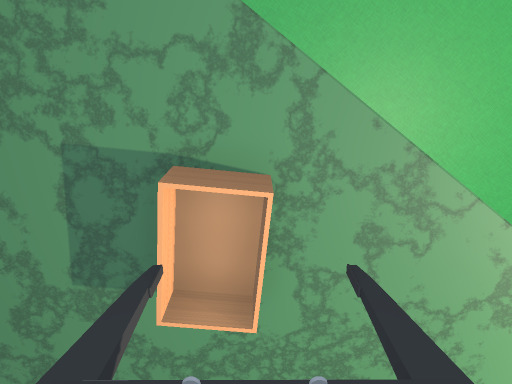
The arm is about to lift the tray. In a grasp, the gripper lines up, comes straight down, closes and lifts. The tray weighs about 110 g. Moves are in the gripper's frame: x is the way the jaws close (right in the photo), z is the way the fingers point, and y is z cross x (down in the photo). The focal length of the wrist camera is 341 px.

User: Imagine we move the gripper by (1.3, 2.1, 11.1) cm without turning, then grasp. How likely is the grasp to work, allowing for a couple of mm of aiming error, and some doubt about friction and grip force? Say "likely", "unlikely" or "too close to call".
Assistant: too close to call

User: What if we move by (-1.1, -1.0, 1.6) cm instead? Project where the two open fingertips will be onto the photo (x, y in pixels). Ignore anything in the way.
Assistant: (147, 235) and (319, 235)

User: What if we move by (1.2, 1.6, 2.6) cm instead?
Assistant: (196, 268) and (352, 268)

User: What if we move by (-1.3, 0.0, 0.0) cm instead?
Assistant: (136, 268) and (319, 268)

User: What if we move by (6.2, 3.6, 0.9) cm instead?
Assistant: (285, 316) and (448, 316)

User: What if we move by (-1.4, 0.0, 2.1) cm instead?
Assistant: (146, 248) and (310, 248)

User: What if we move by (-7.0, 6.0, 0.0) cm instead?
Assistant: (43, 365) and (208, 365)

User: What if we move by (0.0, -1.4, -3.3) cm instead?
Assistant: (138, 282) and (370, 282)

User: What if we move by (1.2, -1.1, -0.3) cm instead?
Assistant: (184, 251) and (374, 250)
